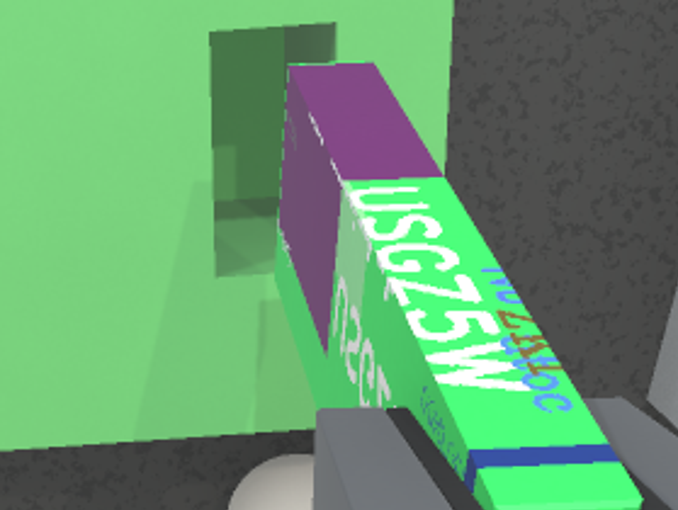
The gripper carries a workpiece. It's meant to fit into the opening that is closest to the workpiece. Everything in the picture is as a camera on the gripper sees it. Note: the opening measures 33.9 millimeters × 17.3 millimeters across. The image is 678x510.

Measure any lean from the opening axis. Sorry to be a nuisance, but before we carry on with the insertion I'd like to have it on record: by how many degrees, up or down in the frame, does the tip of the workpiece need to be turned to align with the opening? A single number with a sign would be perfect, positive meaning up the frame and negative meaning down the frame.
-10°
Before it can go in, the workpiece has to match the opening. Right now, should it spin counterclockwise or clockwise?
counterclockwise
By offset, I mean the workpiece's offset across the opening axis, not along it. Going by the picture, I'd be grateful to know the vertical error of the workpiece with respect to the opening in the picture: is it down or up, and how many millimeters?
Up, 4 mm
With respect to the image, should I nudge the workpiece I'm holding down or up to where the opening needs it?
down
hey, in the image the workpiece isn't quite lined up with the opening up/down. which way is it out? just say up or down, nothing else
up
